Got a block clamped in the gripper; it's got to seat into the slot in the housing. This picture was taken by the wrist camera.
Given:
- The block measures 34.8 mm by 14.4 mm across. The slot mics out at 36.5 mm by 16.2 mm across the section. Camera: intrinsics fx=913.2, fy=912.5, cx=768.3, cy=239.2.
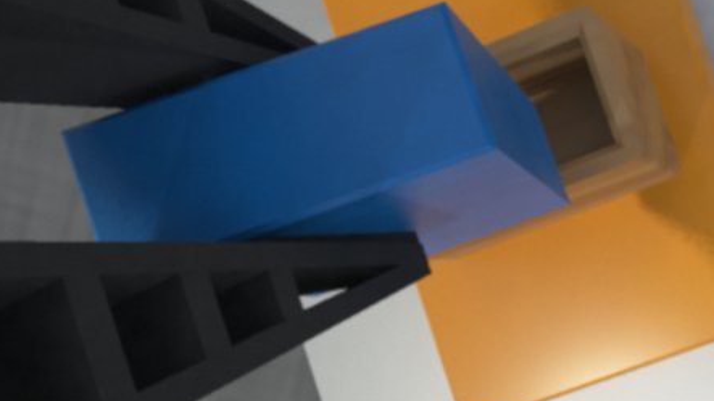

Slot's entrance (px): x=476, y=134
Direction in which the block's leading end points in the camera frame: [-0.05, 0.09, 0.99]
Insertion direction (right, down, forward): [0.13, 0.02, 0.99]
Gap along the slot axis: 7.7 mm
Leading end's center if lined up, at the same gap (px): x=450, y=126
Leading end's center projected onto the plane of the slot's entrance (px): x=455, y=203
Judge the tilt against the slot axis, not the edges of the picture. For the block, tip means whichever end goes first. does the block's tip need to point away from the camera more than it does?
no
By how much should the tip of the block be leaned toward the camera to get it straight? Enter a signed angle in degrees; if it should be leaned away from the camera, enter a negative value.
10°
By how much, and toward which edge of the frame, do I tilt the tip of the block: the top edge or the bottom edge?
6° toward the top edge
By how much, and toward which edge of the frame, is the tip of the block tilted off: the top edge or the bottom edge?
6° toward the bottom edge
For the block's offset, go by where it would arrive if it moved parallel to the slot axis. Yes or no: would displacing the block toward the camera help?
Yes
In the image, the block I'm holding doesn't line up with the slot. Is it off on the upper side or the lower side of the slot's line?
lower
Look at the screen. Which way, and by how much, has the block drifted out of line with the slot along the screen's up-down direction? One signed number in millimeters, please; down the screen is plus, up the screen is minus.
+10.1 mm
